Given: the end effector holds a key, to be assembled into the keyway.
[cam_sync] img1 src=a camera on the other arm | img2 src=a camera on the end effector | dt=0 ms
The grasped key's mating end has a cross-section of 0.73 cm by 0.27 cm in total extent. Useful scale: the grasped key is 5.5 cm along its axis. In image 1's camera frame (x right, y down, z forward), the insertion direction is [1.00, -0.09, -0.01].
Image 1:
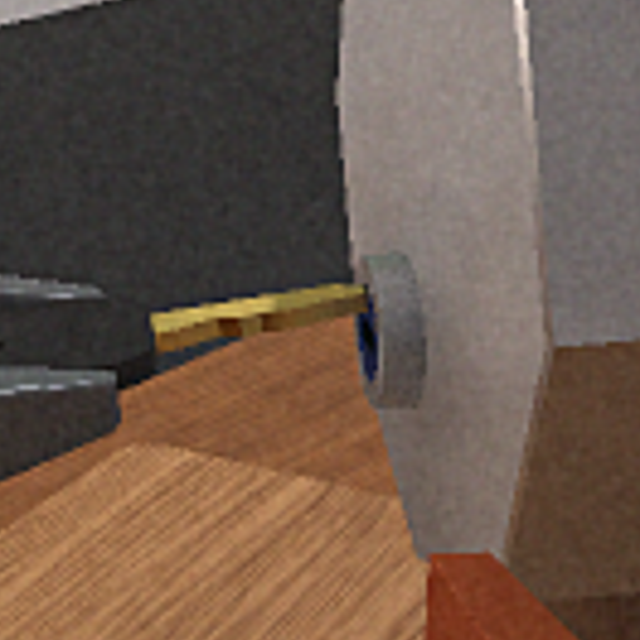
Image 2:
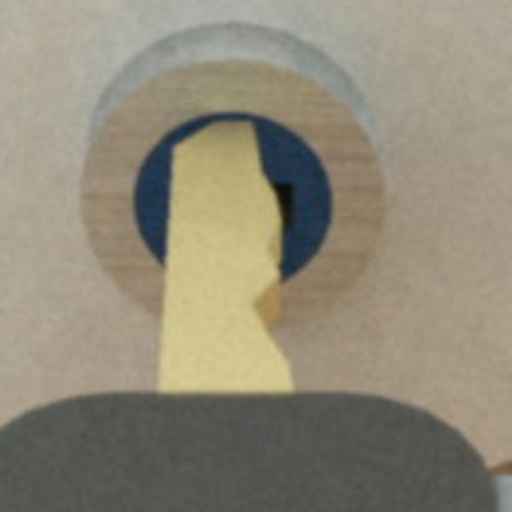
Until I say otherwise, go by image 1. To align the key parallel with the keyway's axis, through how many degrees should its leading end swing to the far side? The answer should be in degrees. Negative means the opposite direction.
1.7

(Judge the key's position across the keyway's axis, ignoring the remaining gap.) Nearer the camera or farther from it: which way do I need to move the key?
Farther from it.

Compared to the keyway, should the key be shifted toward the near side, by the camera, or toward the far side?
Toward the far side, 1.8 mm.

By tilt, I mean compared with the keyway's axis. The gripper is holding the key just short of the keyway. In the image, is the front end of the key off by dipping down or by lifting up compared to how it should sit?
up

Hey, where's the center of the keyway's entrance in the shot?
(367, 332)

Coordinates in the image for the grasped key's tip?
(364, 299)

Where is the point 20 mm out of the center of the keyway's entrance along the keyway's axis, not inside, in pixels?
(215, 347)

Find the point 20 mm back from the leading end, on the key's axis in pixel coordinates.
(212, 324)

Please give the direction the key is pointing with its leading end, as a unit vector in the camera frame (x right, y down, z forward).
[0.99, -0.16, -0.04]

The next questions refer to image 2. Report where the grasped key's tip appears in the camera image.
(234, 140)

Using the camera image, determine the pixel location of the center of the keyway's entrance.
(233, 206)

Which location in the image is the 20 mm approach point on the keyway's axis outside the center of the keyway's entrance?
(229, 376)

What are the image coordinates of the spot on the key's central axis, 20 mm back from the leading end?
(230, 330)

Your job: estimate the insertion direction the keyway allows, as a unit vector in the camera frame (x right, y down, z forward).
[-0.02, -0.69, 0.72]

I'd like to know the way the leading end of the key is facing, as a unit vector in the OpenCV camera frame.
[-0.01, -0.74, 0.67]

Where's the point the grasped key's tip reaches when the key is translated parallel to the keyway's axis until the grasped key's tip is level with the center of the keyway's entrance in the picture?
(234, 139)

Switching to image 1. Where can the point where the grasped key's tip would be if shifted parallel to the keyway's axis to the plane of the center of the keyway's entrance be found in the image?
(366, 299)

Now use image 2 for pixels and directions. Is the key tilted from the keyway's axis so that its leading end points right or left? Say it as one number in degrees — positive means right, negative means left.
0.0

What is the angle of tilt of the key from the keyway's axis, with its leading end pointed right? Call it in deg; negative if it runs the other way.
0.0

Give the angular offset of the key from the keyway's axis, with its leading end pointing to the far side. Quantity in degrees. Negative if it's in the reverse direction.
-4.4
